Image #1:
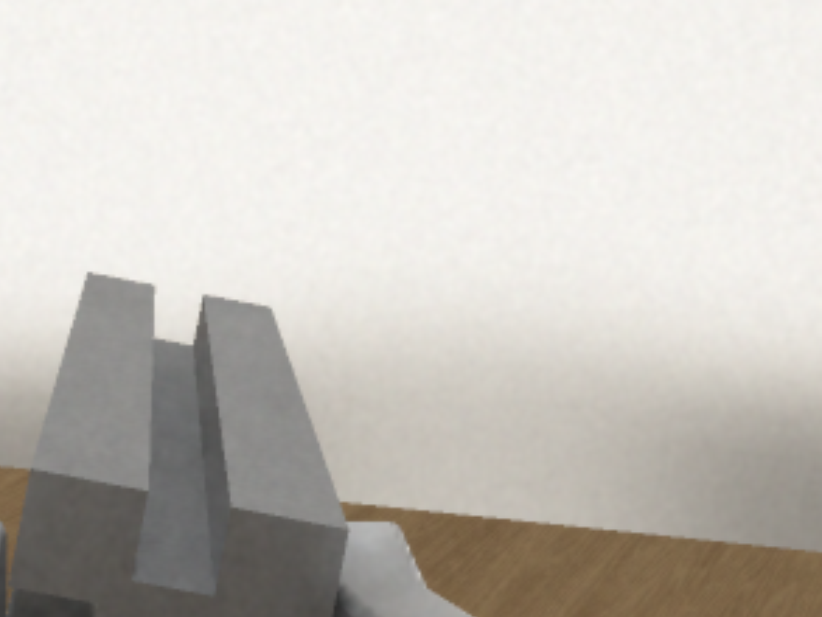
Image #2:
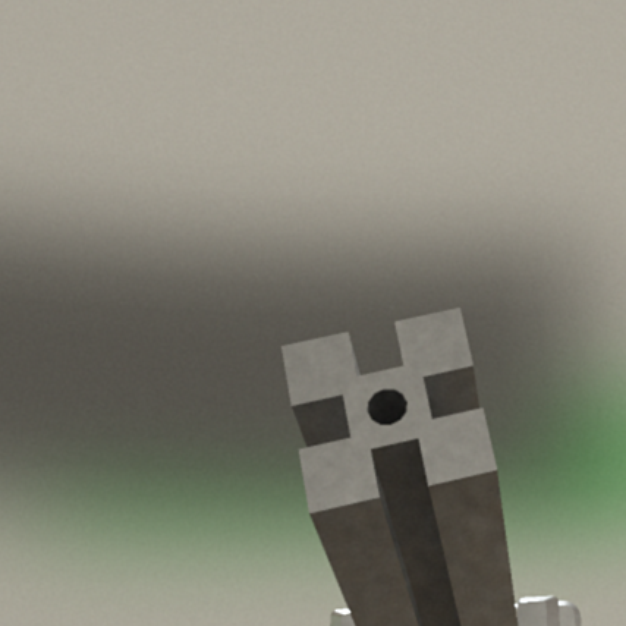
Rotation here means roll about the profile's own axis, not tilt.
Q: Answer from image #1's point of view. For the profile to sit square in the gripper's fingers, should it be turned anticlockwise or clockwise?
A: Anticlockwise

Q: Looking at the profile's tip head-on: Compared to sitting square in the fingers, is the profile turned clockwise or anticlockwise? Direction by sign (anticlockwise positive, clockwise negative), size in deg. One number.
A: 10

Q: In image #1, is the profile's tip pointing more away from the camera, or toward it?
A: Away
